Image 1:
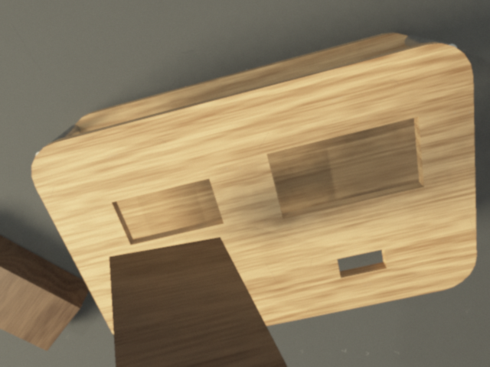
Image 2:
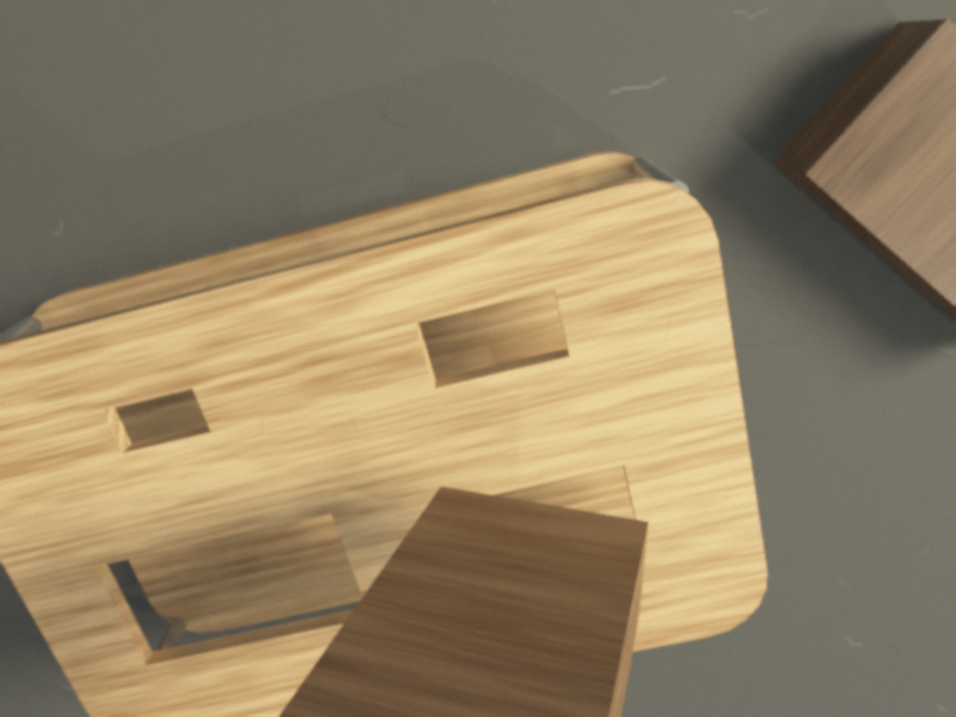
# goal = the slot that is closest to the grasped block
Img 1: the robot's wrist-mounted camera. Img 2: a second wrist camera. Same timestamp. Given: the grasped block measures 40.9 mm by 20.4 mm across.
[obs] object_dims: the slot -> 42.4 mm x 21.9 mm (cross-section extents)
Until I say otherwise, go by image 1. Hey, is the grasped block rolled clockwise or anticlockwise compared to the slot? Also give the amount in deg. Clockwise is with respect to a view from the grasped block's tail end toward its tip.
15 degrees clockwise

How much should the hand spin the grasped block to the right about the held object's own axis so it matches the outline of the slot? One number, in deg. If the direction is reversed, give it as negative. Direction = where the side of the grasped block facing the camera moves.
-15

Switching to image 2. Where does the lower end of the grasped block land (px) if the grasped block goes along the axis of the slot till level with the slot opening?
(531, 485)

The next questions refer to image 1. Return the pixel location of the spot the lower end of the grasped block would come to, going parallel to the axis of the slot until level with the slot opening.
(177, 234)

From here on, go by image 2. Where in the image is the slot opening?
(542, 526)

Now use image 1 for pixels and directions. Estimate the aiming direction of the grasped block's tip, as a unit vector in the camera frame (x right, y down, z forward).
[-0.31, -0.41, 0.86]

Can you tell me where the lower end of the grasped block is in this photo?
(168, 268)

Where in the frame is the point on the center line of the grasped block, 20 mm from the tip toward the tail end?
(178, 303)

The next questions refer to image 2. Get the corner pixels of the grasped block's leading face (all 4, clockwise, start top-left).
(441, 485), (648, 520), (640, 611), (442, 570)

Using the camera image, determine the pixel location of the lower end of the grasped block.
(539, 547)

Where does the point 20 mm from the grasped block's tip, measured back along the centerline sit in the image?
(512, 610)

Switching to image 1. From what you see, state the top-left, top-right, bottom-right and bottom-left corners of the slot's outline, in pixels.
(111, 202), (209, 178), (223, 223), (130, 245)

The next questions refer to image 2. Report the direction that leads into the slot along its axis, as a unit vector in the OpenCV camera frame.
[0.01, -0.36, 0.93]

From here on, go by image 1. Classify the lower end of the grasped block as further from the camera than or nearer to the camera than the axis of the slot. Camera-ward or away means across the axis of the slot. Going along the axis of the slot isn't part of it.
further

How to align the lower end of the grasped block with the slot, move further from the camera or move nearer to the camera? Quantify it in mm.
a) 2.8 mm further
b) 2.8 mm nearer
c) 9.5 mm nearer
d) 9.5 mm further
c

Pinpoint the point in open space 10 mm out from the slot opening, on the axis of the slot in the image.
(164, 225)

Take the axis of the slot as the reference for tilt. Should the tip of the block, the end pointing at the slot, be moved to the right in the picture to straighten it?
Yes

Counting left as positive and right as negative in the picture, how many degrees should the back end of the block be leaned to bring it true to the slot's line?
17°

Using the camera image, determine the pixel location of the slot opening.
(168, 213)
